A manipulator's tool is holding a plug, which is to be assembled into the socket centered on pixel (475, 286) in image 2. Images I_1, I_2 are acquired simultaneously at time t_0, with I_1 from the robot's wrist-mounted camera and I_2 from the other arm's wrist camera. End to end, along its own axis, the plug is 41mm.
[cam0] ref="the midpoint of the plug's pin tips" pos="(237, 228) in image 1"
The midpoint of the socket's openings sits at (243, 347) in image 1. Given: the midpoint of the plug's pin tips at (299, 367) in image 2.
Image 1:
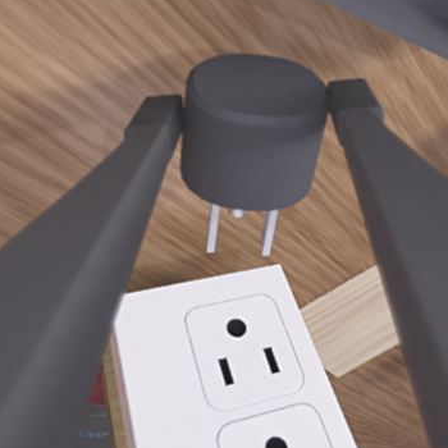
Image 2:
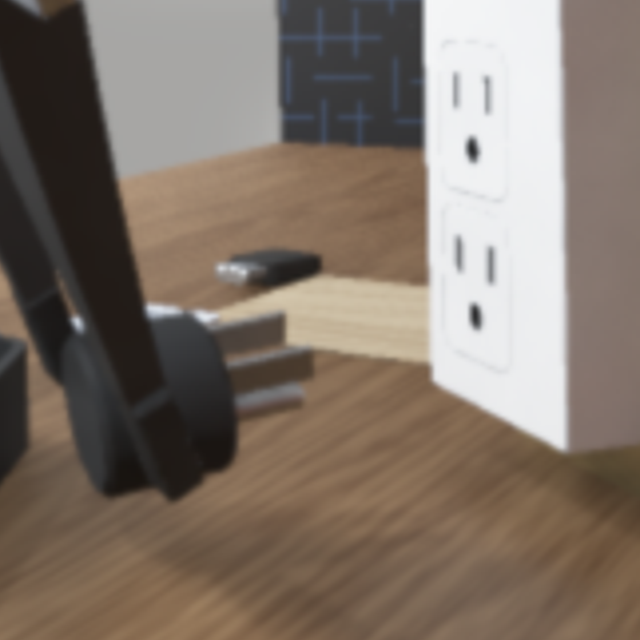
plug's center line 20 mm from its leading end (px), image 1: (247, 164)
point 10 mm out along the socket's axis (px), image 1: (248, 328)
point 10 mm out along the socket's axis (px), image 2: (427, 290)
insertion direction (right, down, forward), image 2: [0.96, -0.03, 0.29]
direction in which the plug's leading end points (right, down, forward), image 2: [0.95, -0.15, 0.27]
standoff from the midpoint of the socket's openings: 37.7 mm
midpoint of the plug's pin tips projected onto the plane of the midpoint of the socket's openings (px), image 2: (485, 348)
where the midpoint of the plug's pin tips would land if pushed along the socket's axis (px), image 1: (218, 313)

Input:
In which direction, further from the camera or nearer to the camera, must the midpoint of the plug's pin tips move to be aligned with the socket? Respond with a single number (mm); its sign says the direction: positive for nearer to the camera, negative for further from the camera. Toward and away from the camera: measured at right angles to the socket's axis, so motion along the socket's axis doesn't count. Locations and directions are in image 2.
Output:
-0.8

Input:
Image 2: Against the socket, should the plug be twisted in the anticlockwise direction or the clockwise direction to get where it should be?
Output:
anticlockwise

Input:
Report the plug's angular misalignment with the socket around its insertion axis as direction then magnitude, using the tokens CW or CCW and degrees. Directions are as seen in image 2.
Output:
CW 17

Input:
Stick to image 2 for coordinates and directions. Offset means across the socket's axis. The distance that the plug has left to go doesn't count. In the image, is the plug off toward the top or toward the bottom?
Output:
Bottom

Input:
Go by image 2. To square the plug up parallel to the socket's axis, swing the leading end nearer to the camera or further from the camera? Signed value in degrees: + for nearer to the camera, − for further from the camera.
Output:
-2

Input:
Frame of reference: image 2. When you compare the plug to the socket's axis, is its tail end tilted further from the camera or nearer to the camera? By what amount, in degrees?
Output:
2° further
